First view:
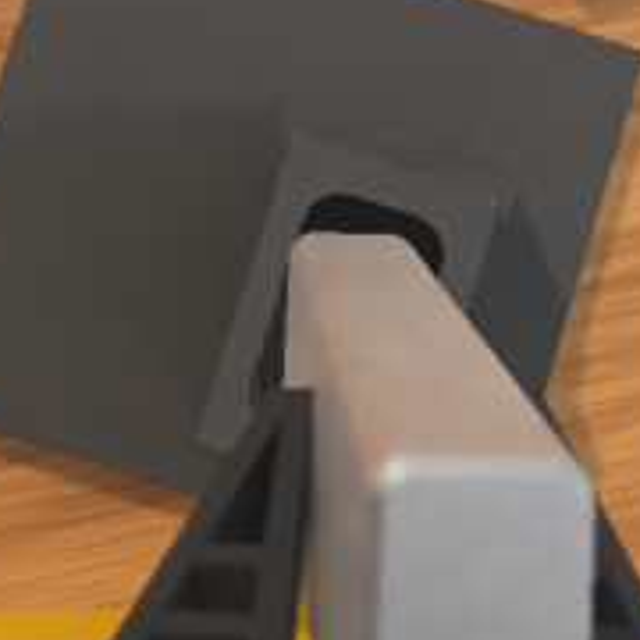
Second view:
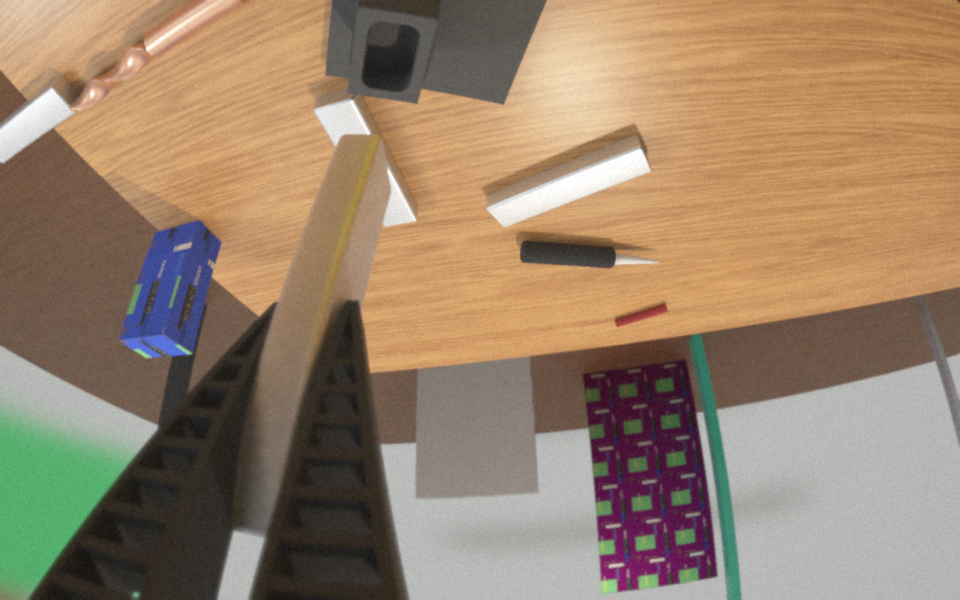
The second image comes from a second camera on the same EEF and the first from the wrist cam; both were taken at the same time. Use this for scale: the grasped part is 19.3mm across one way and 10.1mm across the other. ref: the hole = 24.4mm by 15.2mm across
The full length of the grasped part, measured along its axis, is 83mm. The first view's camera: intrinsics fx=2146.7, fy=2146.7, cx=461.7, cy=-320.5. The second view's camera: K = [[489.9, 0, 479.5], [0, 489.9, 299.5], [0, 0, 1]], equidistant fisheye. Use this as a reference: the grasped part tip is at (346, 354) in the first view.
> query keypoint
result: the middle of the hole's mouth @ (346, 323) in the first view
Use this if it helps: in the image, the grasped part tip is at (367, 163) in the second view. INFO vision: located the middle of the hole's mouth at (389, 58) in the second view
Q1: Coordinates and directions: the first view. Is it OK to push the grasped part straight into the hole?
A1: No. Tilt the grasped part's rear end 6° left and 3° up in the image, pivoting on its leading end. Twist it 15° clockwise, as seen from its rear end. Shift the grasped part 2.4 mm down in the image. Then guide it straight in.
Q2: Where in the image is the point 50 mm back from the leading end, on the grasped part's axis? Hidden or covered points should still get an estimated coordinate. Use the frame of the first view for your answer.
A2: (405, 506)
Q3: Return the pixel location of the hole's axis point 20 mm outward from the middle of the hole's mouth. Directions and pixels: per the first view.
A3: (339, 349)
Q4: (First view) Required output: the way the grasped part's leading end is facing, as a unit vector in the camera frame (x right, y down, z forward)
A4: [-0.12, 0.13, 0.98]
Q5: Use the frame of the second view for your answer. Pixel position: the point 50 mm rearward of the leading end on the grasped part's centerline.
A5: (309, 358)
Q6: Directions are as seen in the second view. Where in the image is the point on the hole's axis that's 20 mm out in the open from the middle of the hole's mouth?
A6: (381, 98)
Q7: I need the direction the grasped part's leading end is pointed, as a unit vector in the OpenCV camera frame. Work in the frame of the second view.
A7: [0.08, -0.84, 0.53]
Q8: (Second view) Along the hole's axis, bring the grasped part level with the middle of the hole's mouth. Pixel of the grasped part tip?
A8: (386, 65)
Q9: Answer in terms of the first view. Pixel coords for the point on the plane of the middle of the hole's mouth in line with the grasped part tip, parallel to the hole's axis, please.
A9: (361, 299)
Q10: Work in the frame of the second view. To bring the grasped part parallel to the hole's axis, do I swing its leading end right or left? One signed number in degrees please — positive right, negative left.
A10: -6
